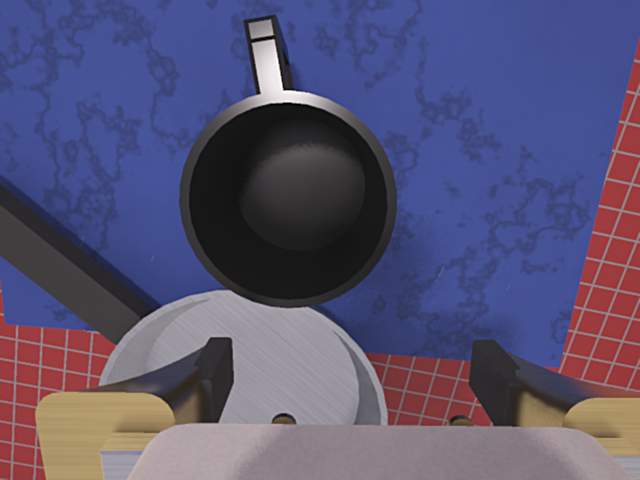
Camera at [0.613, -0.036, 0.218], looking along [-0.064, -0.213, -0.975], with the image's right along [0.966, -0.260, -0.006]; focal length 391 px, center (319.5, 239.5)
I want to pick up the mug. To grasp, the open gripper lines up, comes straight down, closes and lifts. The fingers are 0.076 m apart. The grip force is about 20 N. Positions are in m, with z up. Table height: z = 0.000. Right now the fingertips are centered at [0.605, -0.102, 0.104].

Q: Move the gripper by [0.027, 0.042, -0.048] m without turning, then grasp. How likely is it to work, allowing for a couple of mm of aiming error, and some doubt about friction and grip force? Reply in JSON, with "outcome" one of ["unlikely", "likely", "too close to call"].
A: {"outcome": "likely"}
